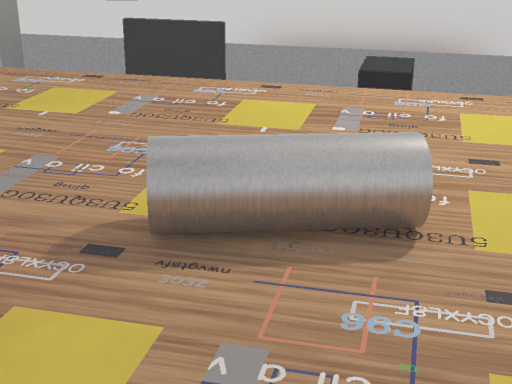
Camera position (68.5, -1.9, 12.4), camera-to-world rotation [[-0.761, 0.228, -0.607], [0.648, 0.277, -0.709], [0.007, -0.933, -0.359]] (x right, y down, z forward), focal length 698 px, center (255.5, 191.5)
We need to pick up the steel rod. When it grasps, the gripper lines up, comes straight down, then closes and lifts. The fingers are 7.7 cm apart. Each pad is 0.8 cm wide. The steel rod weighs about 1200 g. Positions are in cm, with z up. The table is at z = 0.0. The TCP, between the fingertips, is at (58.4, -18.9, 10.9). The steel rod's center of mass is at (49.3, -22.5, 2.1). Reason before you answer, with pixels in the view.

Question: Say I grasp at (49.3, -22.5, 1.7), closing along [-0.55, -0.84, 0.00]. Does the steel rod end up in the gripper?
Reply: Open fingertips: (272, 162) and (301, 227)
Their height above the table: 1.7 cm
Way in: clear.
The fingers overlap it by 2.5 cm from their tips.
Width at the pads: 4.1 cm
Once gripped, the pads press on it head-on.
Weight: about 1200 g
Center of mass: (285, 182), 0.0 cm horizontally from the middle of where it's gripped
The pads can hold that.
Answer: Yes.
